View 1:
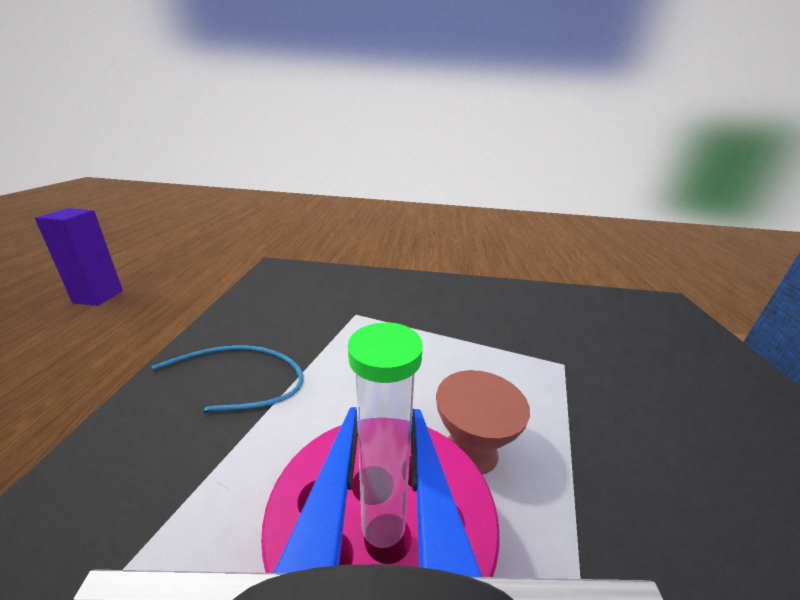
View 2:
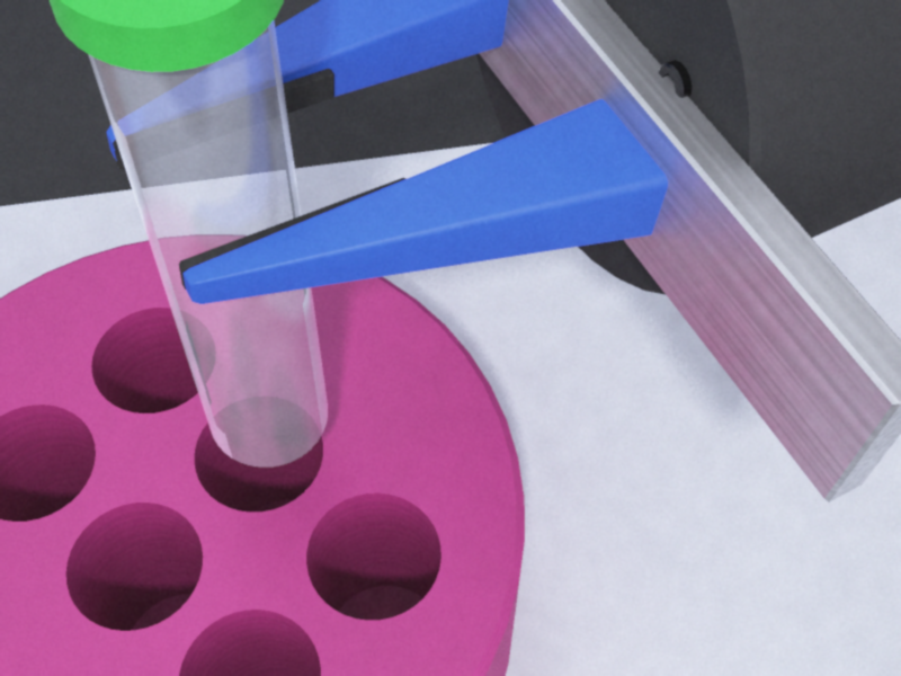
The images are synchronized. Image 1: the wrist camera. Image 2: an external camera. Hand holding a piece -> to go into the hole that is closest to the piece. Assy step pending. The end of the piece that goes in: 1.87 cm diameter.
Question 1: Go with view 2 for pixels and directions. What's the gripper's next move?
Shift the piece 3.2 mm left and 1.8 mm farther from the camera. Then push it straight in.
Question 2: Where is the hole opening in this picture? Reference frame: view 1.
x=388, y=537
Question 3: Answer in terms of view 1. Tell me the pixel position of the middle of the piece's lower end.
x=383, y=525
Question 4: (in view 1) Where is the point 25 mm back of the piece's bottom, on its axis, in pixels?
x=383, y=489
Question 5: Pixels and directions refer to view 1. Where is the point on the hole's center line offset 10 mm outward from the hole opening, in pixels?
x=388, y=525
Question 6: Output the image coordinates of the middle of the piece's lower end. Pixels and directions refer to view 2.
x=269, y=415
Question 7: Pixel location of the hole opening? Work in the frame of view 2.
x=258, y=452
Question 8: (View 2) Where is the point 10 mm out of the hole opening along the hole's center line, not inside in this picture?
x=250, y=425
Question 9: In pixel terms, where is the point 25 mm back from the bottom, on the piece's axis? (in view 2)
x=250, y=335
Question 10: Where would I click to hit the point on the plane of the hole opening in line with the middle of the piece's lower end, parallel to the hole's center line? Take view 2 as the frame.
x=279, y=456
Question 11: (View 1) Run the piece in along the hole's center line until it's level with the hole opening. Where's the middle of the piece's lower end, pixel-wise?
x=382, y=543
